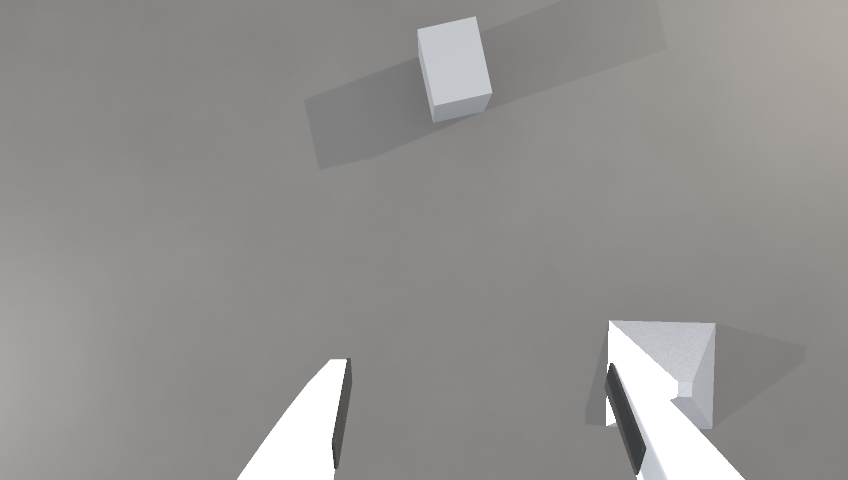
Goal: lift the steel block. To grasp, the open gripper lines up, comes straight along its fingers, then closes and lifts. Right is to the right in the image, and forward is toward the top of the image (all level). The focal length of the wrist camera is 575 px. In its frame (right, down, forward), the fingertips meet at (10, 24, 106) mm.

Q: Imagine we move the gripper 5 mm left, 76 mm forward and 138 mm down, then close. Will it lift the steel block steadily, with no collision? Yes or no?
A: No
